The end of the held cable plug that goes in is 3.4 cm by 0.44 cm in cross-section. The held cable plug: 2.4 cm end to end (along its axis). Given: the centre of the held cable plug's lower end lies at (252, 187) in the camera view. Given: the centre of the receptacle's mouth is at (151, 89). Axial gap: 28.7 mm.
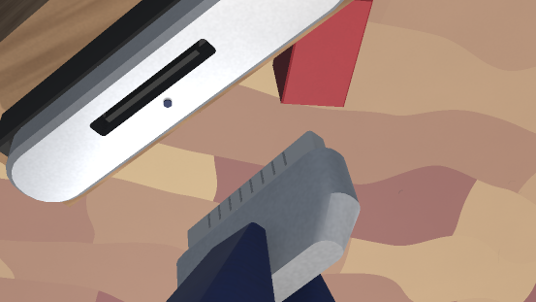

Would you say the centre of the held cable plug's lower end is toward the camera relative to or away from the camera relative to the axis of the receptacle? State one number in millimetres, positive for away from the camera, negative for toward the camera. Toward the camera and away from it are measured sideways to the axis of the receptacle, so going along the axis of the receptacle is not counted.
4

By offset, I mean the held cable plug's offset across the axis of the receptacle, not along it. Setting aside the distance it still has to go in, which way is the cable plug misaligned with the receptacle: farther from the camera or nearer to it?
Farther

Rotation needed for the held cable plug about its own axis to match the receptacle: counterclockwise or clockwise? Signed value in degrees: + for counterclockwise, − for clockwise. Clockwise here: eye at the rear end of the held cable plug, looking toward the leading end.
-7

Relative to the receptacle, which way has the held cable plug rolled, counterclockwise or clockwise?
Counterclockwise

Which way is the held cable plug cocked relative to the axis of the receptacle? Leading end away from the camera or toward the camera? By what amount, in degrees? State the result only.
Toward, 1°

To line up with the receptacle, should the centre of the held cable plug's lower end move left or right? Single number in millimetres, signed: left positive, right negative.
19

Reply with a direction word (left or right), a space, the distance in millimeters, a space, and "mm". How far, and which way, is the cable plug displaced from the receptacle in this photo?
right 19 mm

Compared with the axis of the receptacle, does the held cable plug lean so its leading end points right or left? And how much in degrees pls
Left, 1°

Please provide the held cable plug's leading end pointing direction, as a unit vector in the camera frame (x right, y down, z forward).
[-0.14, -0.60, 0.79]

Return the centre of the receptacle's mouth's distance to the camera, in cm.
15.3 cm

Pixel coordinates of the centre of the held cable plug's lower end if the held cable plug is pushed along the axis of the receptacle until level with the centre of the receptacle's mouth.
(240, 97)
